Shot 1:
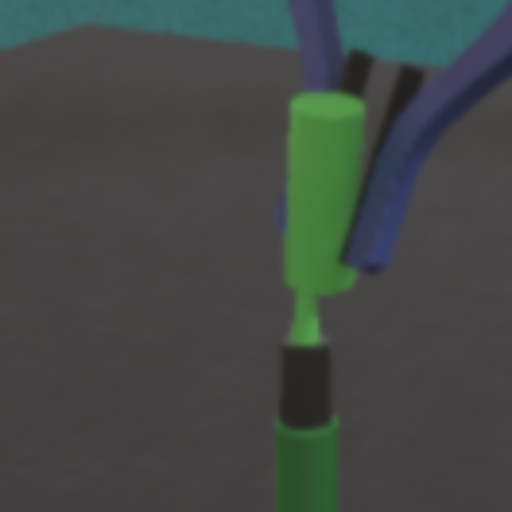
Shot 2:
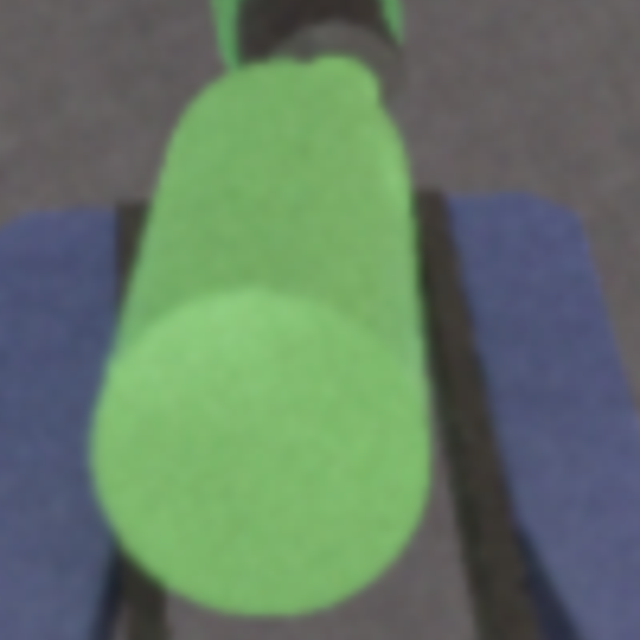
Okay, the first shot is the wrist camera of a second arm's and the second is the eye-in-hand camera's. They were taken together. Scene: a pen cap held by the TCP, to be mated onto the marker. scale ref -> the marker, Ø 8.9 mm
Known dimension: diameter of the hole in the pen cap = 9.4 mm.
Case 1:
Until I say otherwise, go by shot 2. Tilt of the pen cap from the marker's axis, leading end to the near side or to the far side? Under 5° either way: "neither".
neither
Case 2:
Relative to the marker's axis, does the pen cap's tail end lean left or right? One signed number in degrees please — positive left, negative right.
+5.6
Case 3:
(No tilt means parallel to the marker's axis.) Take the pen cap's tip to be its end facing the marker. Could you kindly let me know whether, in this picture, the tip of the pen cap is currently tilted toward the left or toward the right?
The tip is tilted toward the right.
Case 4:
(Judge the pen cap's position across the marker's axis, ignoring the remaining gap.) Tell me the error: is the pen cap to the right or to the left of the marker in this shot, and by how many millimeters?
To the left, 3 millimeters
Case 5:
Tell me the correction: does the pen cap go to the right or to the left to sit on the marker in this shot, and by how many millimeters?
To the right, 3 millimeters
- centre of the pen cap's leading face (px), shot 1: [319, 280]
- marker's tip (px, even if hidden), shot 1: [305, 286]
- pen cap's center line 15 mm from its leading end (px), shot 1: [323, 194]
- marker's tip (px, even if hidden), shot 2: [354, 156]
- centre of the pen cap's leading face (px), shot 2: [286, 178]
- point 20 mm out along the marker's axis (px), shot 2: [409, 318]
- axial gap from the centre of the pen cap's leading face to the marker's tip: 2 mm
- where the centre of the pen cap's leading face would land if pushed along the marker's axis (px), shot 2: [283, 164]
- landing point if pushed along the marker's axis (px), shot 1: [319, 291]
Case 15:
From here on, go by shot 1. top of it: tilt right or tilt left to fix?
left
